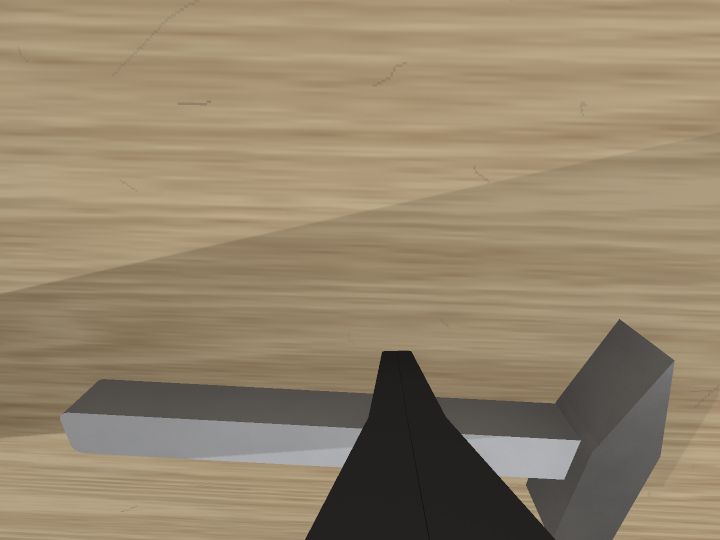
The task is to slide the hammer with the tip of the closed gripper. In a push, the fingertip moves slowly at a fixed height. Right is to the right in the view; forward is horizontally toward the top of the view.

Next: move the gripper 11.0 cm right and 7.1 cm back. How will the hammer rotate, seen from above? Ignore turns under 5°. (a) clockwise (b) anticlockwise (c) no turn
c

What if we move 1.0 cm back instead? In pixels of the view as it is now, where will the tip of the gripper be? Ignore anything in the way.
(395, 373)

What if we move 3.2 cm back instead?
(393, 409)

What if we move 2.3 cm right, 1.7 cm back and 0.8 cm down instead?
(441, 373)
